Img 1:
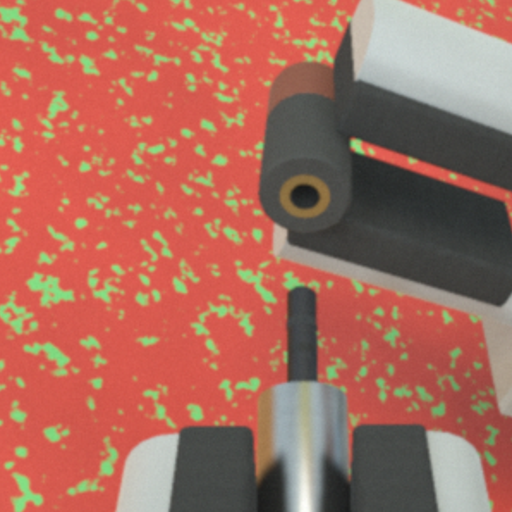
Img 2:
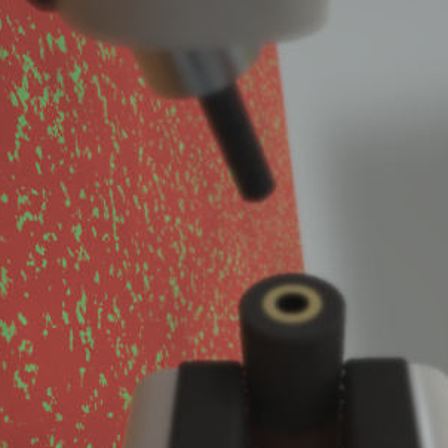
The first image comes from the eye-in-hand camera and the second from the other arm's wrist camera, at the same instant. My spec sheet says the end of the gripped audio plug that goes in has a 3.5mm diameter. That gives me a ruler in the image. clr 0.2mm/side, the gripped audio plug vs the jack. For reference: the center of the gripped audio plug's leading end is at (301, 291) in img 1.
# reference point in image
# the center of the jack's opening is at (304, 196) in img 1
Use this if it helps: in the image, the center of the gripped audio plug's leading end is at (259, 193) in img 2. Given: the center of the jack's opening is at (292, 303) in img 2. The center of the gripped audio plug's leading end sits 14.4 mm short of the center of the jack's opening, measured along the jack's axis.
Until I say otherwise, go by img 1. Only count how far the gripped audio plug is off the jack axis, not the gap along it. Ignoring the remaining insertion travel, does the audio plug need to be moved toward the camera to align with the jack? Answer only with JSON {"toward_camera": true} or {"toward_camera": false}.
{"toward_camera": true}
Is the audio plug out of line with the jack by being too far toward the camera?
No
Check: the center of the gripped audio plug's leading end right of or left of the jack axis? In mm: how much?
0 mm
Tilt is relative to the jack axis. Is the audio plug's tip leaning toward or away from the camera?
It's leaning toward the camera.
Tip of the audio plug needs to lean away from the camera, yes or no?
Yes
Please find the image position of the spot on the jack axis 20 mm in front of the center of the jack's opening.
(299, 302)
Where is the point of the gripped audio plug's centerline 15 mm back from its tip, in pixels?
(302, 409)
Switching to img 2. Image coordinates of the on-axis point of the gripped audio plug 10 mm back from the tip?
(222, 103)
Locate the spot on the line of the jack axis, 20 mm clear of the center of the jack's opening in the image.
(289, 132)
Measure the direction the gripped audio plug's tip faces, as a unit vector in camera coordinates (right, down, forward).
[0.26, 0.58, 0.77]
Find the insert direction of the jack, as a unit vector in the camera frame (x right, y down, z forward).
[0.00, 0.72, 0.70]
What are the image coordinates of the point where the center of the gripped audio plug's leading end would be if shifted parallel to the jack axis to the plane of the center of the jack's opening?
(265, 310)
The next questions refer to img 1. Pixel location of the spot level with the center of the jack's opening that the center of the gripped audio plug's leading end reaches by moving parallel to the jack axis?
(305, 217)
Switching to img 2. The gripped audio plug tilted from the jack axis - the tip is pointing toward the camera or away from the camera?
away
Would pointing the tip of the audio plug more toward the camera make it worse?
No
